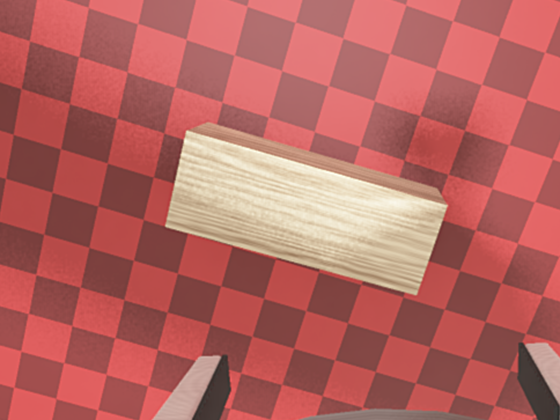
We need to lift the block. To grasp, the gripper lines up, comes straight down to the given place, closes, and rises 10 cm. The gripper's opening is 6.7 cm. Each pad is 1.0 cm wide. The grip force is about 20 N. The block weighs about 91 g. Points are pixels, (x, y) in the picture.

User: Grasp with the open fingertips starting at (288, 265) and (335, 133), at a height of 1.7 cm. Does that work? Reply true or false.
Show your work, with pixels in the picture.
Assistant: Way in: clear.
The fingers overlap it by 1.3 cm from their tips.
Width at the pads: 4.3 cm
Once gripped, the pads press on it head-on.
Weight: about 91 g
Center of mass: (309, 206), 0.1 cm horizontally from the middle of where it's gripped
The pads can hold that.
Answer: true
